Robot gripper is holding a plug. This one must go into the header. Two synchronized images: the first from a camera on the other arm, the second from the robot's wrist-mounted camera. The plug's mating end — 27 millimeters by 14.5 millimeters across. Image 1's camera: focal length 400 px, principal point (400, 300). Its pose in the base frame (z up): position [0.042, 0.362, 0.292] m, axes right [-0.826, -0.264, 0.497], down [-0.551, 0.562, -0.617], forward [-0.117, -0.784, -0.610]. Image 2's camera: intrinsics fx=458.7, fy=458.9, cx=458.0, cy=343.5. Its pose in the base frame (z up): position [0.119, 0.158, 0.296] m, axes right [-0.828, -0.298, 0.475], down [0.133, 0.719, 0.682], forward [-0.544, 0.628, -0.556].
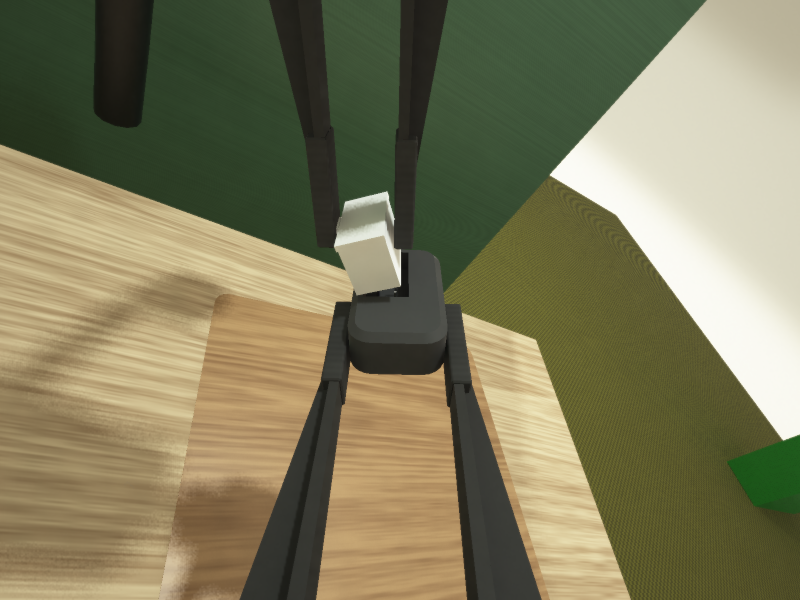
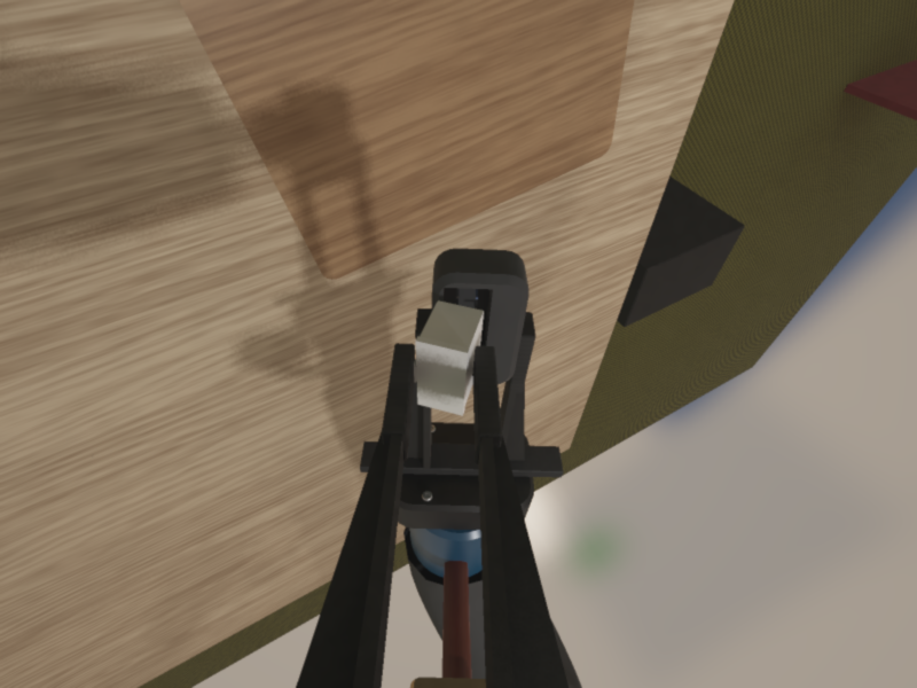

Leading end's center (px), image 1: (380, 266)
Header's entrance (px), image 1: (387, 272)
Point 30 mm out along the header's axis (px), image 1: (387, 192)
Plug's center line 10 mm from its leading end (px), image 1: (371, 242)
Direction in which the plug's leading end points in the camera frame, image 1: [0.26, 0.74, 0.62]
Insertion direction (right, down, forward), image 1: [-0.02, 0.78, 0.62]
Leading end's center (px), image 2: (459, 336)
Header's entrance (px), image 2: (466, 322)
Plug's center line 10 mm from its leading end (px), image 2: (450, 358)
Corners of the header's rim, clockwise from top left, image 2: (443, 287), (492, 289), (485, 352), (442, 351)
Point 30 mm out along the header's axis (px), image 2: (467, 392)
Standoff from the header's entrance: 4.2 mm
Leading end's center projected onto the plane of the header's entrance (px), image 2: (459, 328)
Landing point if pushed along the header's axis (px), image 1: (380, 276)

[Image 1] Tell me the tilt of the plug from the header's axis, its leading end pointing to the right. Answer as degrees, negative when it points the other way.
16

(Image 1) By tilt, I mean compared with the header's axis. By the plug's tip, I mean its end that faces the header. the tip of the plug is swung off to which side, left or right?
right

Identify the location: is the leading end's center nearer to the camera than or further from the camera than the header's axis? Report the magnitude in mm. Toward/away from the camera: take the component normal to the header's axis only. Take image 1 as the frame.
2.6 mm nearer

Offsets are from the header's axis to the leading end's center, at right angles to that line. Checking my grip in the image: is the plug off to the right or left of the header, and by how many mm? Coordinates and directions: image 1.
Left, 2.3 mm

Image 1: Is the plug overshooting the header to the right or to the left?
left

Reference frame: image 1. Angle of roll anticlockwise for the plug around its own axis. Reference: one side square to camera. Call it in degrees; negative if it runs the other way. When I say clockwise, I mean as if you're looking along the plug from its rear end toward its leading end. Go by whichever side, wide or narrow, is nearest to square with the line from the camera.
-14
